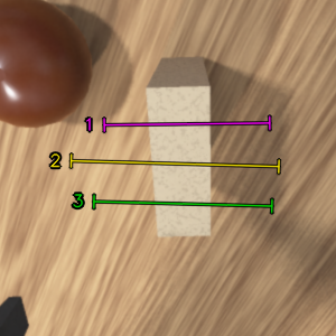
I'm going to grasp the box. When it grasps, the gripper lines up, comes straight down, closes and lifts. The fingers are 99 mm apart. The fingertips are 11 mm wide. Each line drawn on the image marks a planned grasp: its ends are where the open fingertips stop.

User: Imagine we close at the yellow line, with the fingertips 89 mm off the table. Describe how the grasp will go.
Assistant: It's held firmly, and lifts cleanly.
